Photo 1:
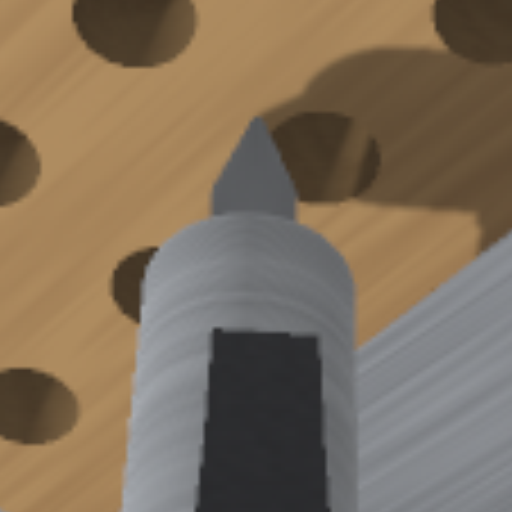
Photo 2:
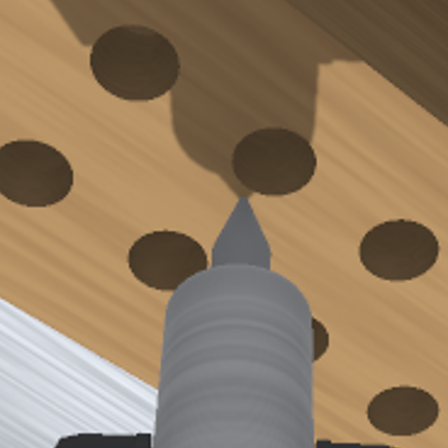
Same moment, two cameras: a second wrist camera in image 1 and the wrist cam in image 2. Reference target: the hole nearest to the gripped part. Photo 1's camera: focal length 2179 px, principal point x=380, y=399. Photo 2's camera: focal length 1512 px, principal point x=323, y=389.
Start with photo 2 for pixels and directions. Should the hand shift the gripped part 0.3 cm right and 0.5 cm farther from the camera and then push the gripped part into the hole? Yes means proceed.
No. That move goes the wrong way. Shift the gripped part 0.3 cm right and 0.5 cm closer to the camera. Then slide it straight in.
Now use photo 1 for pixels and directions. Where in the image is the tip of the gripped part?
x=257, y=121
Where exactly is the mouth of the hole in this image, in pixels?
x=321, y=159
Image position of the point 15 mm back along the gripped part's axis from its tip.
x=251, y=255
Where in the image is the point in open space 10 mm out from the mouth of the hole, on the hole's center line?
x=316, y=245
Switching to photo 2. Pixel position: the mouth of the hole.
x=274, y=162
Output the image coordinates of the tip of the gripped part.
x=243, y=200
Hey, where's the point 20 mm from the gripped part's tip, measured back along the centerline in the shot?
x=238, y=327
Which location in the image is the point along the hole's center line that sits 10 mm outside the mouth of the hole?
x=272, y=225
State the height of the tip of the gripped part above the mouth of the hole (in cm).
0.0
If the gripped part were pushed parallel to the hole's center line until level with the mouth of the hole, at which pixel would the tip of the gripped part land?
x=243, y=199
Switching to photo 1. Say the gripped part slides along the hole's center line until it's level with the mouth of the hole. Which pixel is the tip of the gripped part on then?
x=257, y=120
